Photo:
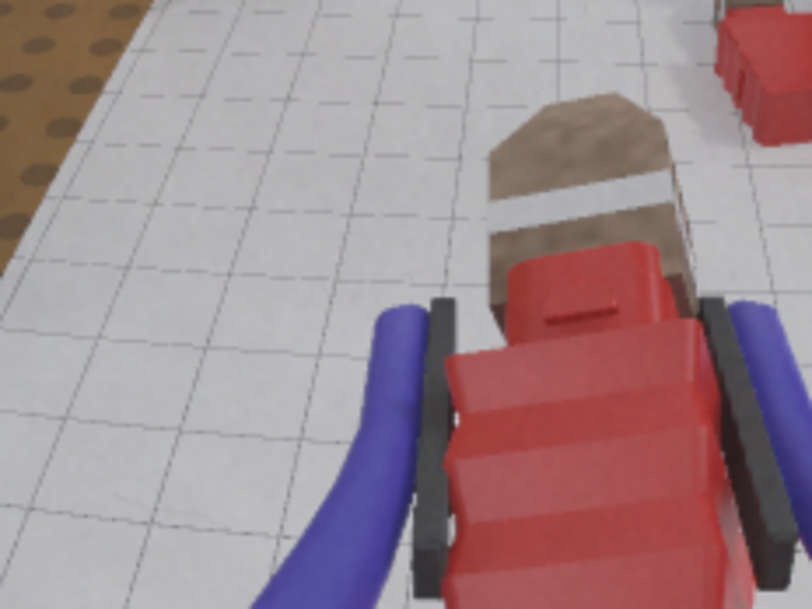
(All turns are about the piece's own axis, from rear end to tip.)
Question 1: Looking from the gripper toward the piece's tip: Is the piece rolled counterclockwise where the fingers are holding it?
Yes

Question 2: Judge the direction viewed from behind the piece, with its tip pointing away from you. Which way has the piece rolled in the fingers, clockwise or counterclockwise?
Counterclockwise

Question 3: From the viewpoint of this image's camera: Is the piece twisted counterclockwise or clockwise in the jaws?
Counterclockwise

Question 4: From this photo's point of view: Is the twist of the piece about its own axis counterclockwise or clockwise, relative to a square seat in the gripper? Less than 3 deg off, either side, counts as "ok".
Counterclockwise
